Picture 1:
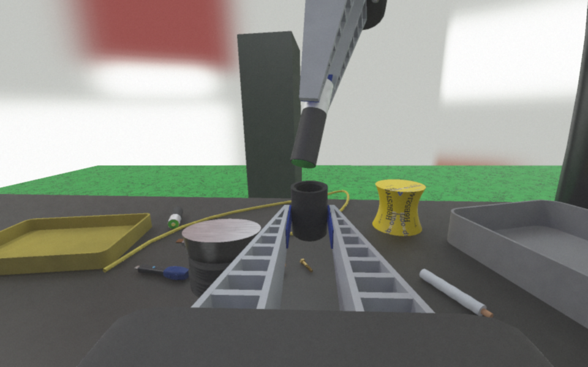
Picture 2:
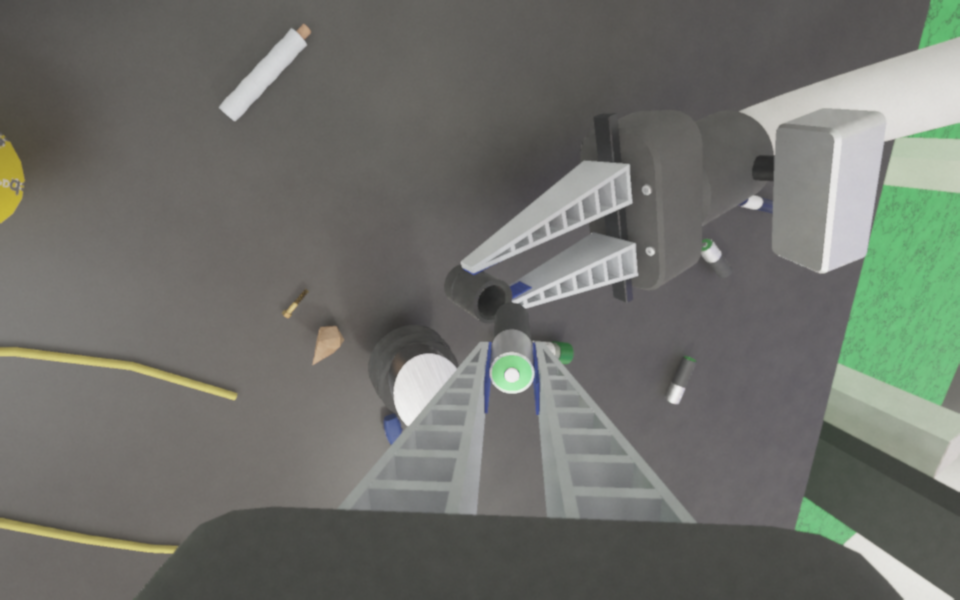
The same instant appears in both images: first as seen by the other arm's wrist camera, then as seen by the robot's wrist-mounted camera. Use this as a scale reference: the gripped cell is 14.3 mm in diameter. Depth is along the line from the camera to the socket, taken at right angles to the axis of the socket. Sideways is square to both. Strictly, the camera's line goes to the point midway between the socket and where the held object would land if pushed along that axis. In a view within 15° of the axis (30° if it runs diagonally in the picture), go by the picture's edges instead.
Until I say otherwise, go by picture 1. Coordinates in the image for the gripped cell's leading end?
[302, 164]
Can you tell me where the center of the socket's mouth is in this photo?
[309, 186]
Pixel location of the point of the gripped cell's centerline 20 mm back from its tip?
[310, 130]
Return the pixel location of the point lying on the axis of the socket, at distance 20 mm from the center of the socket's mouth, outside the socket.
[309, 151]
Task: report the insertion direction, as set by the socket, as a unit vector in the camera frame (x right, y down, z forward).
[0.02, 0.94, 0.33]
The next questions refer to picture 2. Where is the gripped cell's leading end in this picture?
[511, 317]
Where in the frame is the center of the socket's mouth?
[493, 301]
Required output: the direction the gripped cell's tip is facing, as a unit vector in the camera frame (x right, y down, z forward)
[0.07, -0.32, 0.95]
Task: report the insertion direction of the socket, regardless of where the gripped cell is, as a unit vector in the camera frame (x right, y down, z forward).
[-0.51, -0.31, 0.80]
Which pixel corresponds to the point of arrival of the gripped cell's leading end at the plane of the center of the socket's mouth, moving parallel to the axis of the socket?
[495, 307]
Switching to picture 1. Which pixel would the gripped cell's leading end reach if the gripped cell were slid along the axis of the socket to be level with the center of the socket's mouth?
[303, 186]
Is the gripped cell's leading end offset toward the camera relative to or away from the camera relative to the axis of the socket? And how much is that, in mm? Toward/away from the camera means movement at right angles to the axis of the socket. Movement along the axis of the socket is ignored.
0.4 mm toward
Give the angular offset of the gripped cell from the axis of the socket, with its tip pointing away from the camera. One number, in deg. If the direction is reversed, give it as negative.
-32.7
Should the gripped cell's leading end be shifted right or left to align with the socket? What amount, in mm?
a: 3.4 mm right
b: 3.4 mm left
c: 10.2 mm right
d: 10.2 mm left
a
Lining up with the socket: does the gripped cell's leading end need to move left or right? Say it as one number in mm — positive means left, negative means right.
-3.4
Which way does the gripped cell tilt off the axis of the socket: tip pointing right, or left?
Left
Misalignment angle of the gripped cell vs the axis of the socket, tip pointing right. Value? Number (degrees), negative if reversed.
-12.6
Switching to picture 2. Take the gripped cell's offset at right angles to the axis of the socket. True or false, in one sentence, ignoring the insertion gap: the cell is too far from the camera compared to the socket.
True, it is too far from the camera.
